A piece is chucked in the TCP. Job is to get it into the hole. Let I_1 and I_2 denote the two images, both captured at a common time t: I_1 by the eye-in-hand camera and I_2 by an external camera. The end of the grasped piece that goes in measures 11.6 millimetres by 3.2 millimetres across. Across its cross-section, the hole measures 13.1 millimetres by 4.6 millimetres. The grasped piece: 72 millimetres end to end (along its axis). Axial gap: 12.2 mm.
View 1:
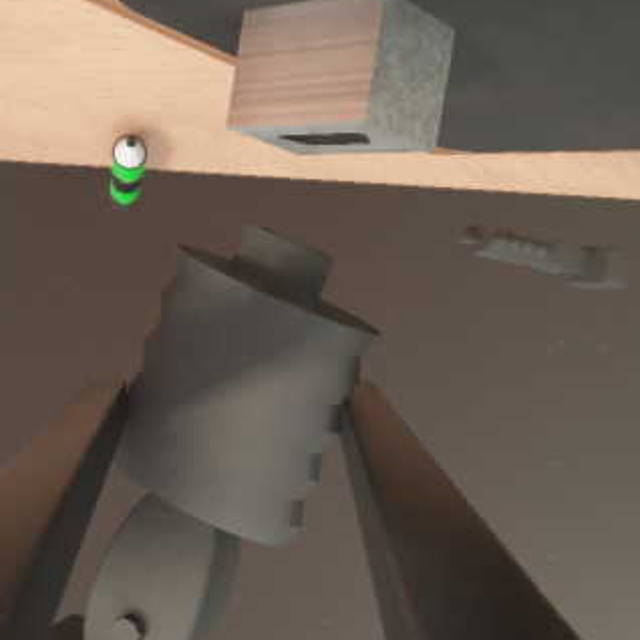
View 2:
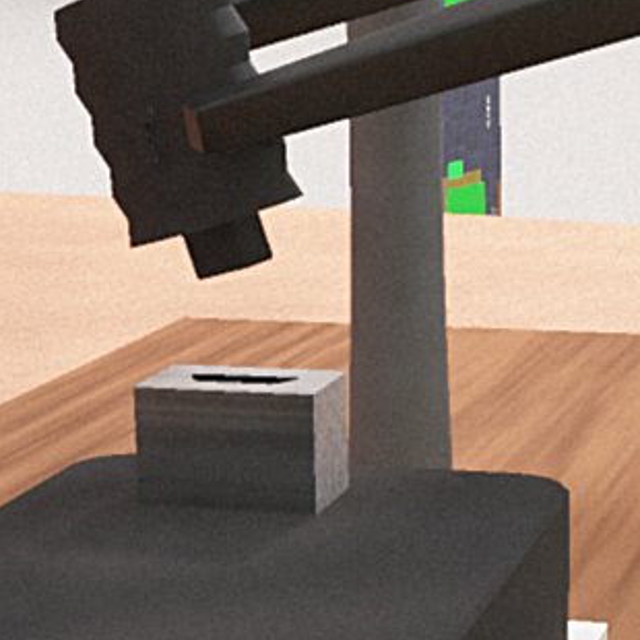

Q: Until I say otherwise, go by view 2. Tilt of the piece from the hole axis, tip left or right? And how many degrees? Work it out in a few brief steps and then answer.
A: Tip at (231, 271)
20 mm back along its center line: (173, 102)
If it were straight, that would be at (226, 93)
The difference has a component of 53.4 px left
At about 8.95 px/mm, that's 53.4 / 8.95 = 6.0 mm
Its tail end leans asin(6.0 / 20) = 17° that way, so its tip points right
Answer: right, 17°
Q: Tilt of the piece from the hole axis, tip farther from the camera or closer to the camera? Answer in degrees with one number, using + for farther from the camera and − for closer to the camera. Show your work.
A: If it were straight, the piece would be seen about 81° from end-on
It's seen about 86° from end-on
Its tail end leans 86 - 81 = 5° farther from the camera, so its tip points closer to the camera
Answer: -5
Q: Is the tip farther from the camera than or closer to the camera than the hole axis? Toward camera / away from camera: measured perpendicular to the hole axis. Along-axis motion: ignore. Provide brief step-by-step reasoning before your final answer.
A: View 2: tip at (231, 271), hole at (241, 379)
View 1: tip at (293, 240), hole at (327, 139)
Let g be the gap along the axis, d the offset away from view 2's camera, and s the offset to the right in view 2
s ≈ -0.7 mm
In view 2 it looks 12.3 mm out along the axis: 0.98 g + 0.2 d = 12.3
In view 1 it looks -2.0 mm across the axis (right is positive): -0.89 d + 0.46 s = -2.0
Solving: g = 12.2 mm, d = 1.9 mm
Answer: farther
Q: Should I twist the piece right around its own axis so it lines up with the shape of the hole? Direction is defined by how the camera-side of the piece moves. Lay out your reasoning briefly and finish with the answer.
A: Across its tip, its midline runs from (222, 275) to (240, 267)
Matched to the hole, that would run from (227, 273) to (235, 268)
So it's rolled about 24° left
Answer: yes
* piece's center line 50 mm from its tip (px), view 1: (156, 606)
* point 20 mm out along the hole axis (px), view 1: (299, 310)
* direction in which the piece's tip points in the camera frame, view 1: [0.35, -0.90, -0.27]
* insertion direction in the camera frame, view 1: [0.16, -0.99, -0.03]
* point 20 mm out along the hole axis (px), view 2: (235, 204)
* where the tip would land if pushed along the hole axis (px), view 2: (234, 375)
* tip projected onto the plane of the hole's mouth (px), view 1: (310, 136)
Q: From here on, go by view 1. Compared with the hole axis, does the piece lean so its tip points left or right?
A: right
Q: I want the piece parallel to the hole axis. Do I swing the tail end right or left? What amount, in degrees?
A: right, 11°
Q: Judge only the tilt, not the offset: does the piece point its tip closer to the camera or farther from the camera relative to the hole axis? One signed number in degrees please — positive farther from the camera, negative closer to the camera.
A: -14
